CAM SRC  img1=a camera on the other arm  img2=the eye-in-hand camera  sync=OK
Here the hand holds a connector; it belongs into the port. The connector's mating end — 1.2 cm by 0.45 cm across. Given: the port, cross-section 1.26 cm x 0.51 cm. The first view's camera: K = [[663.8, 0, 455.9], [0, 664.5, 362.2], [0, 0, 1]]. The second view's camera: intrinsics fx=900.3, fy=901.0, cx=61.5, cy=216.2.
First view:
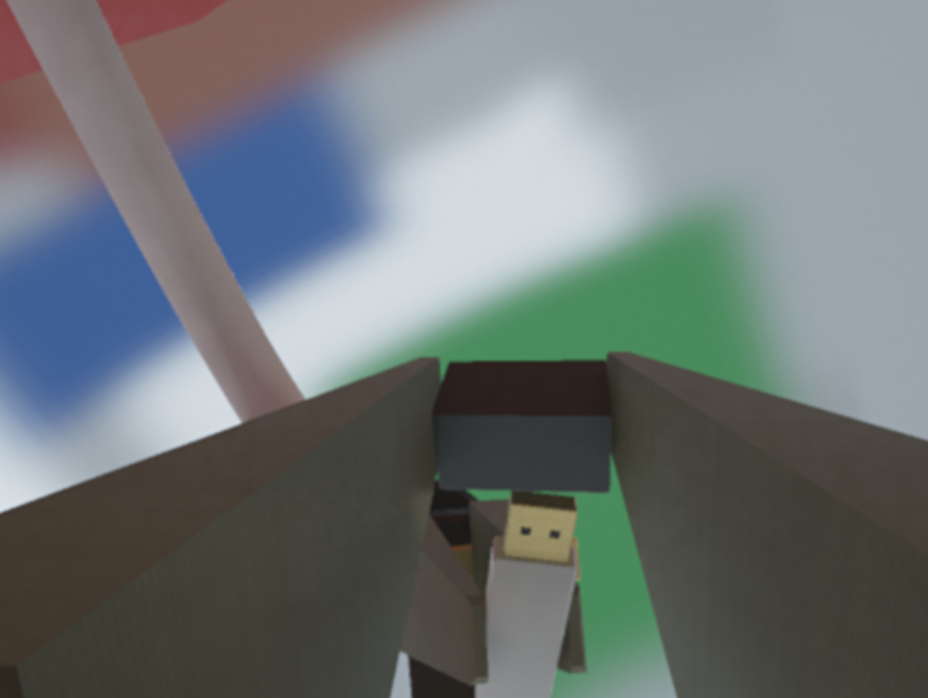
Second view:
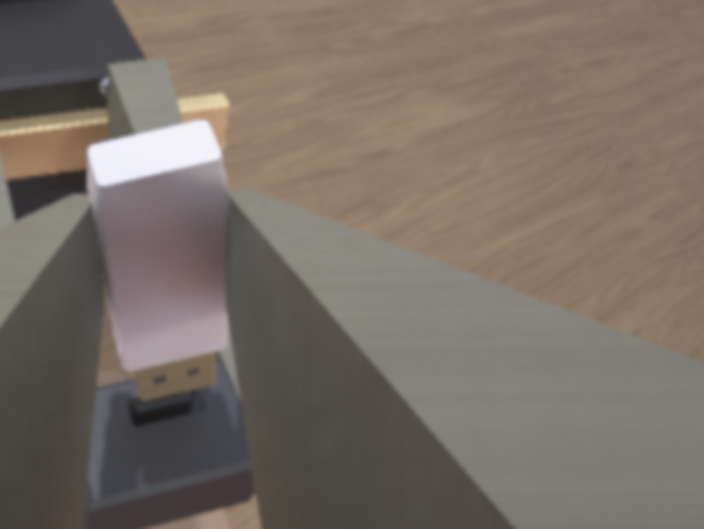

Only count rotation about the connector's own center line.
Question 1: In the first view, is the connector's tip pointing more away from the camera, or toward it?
Toward
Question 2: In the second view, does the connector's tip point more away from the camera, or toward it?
Away
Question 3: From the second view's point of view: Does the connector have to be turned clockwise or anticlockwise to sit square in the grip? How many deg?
Clockwise, 13°
